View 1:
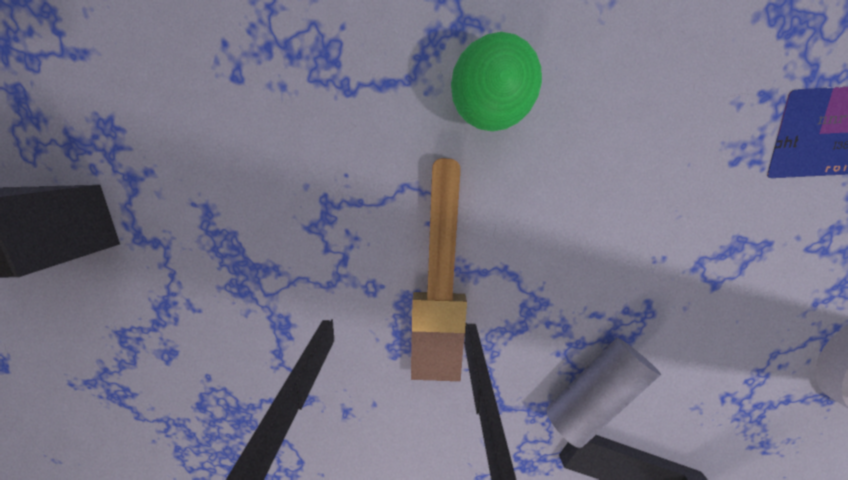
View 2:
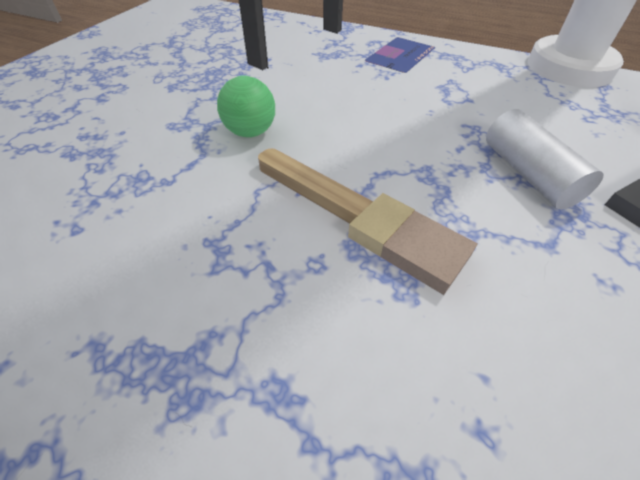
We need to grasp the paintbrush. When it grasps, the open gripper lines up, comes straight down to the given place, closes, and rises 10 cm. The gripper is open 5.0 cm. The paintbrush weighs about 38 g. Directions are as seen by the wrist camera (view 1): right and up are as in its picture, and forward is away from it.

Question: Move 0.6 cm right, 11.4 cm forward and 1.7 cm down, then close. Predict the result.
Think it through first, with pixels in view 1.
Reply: Open fingertips: [385, 308] and [452, 310]
Their height above the table: 0.8 cm
Way in: a finger hits the paintbrush at [453, 308].
Answer: A finger hits the paintbrush on the way in.

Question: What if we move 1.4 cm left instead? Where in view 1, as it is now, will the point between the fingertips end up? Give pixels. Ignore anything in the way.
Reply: [363, 331]

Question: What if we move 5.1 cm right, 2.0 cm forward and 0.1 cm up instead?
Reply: [517, 316]
